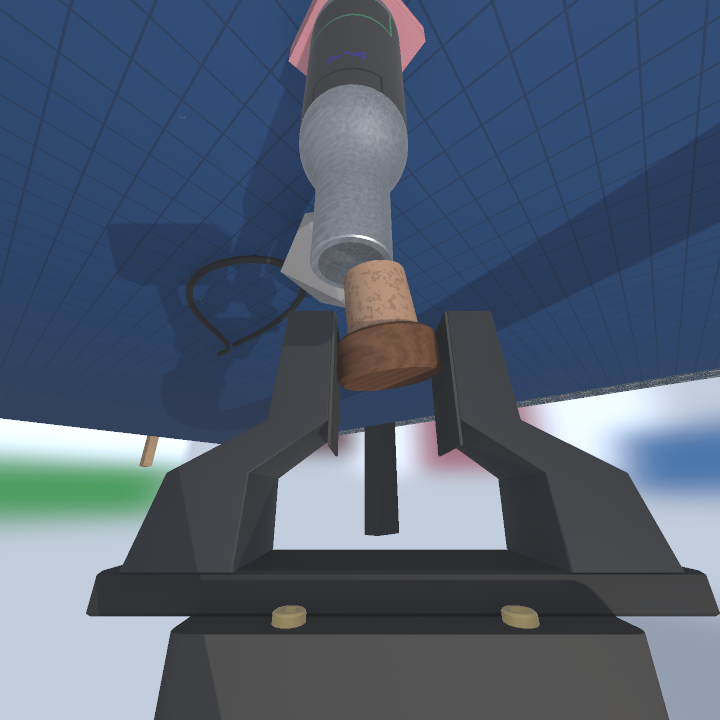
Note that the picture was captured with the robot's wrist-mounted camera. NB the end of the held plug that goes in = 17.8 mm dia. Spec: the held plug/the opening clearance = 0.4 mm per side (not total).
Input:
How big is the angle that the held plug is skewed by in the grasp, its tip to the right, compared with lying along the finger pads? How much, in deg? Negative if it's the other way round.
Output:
-8
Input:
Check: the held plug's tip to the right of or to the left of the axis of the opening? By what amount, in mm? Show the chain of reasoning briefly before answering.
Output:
Tip at (374, 277), opening at (351, 266)
Gap along the axis ≈ 4.9 mm
Pushed straight in, it lands at (373, 262)
Its miss has a component of 22.0 px to the right
Scale that way ≈ 3.65 px/mm
Offset = 22.0 / 3.65 = 6.0 mm
=> Right, 6.0 mm
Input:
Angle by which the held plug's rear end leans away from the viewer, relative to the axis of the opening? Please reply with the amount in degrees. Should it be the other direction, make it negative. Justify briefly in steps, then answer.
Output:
If it were straight, the held plug would be seen about 53° from end-on
It's seen about 60° from end-on
Its rear end leans 60 - 53 = 7° away from the viewer, so its tip points toward the viewer
=> 7
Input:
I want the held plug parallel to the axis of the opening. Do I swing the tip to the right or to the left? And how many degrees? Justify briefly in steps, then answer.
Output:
Tip at (374, 277)
20 mm back along its center line: (385, 348)
If it were straight, that would be at (375, 345)
The difference has a component of 11.1 px to the right
At about 4.09 px/mm, that's 11.1 / 4.09 = 2.7 mm
Its rear end leans asin(2.7 / 20) = 8° that way, so its tip points to the left
=> Right, 8°
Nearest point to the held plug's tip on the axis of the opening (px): (351, 280)
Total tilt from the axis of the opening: 10°
